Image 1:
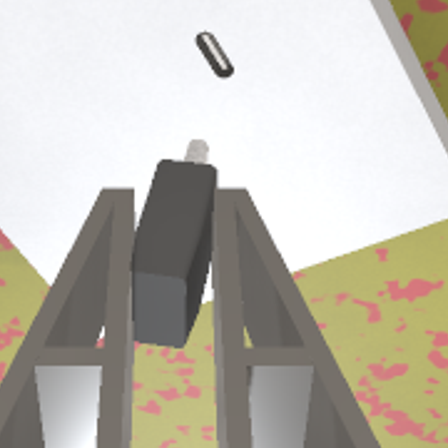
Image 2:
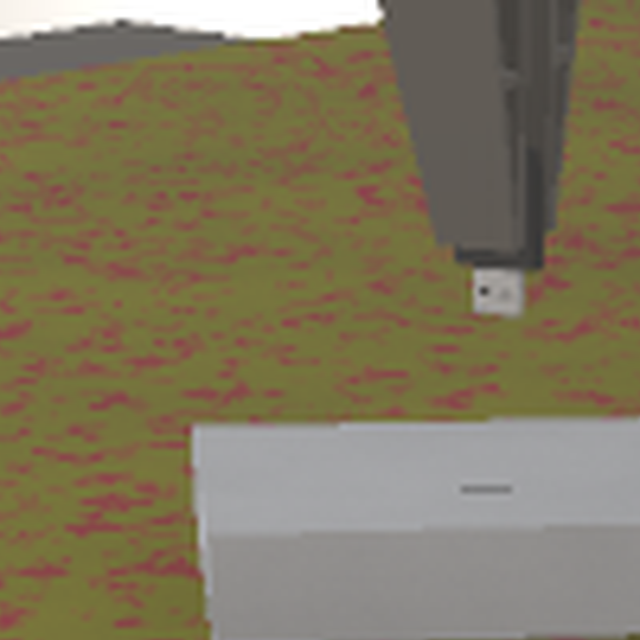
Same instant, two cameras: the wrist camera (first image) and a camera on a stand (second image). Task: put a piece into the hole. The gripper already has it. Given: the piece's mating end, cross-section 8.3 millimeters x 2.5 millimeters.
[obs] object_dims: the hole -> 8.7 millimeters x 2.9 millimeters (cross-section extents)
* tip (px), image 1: [198, 164]
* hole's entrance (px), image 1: [214, 55]
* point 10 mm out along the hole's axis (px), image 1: [213, 95]
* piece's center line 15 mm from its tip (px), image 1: [175, 246]
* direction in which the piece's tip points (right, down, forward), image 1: [0.19, -0.63, 0.75]
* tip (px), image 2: [497, 314]
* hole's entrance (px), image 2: [486, 490]
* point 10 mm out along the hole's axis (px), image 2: [484, 427]
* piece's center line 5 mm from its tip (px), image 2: [498, 281]
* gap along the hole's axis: 27.6 mm
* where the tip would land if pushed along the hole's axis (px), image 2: [503, 490]
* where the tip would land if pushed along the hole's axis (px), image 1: [204, 42]

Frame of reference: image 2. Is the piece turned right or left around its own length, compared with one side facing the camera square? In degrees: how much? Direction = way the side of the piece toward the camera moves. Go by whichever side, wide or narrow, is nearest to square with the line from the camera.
Unclear from this view: somewhere between 43.0° left and 13.0° right. A closer look or another angle would help.

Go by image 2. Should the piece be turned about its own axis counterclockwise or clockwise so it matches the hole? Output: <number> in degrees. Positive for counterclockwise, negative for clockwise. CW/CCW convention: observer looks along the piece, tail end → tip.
+29.2

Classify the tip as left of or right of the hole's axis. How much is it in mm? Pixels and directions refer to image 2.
2.7 mm right

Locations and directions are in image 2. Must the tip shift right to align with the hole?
no

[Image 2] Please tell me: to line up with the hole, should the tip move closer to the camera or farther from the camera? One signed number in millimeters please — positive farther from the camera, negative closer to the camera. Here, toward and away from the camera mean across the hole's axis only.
-0.5
